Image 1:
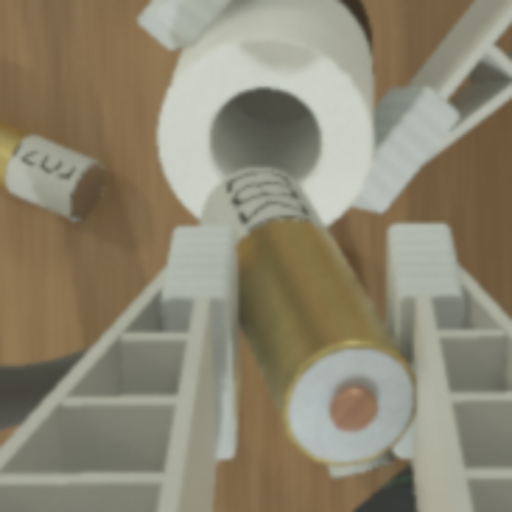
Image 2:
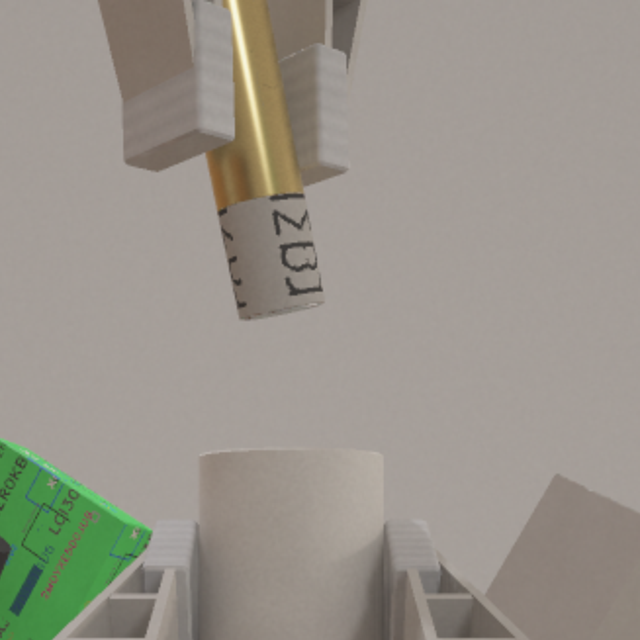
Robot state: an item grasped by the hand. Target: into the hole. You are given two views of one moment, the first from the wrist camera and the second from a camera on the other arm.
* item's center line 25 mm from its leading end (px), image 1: (298, 302)
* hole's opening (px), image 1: (265, 143)
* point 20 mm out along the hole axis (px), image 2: (291, 331)

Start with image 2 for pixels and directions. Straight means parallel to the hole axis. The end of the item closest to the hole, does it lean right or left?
It leans right.

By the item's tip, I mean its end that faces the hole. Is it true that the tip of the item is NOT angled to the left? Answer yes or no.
yes
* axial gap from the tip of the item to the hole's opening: 23 mm
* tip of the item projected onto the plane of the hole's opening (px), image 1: (265, 157)
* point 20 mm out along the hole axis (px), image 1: (257, 194)
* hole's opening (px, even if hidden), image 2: (291, 455)
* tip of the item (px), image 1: (255, 219)
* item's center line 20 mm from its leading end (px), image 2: (257, 187)
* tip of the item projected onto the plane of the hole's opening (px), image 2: (282, 456)

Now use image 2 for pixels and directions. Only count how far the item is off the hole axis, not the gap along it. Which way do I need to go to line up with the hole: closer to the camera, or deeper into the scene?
Closer to the camera.

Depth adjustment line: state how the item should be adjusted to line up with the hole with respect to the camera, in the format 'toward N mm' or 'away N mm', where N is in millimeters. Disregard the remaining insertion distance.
toward 2 mm
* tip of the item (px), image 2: (282, 312)

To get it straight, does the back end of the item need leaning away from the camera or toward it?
Away from the camera

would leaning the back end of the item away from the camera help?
yes
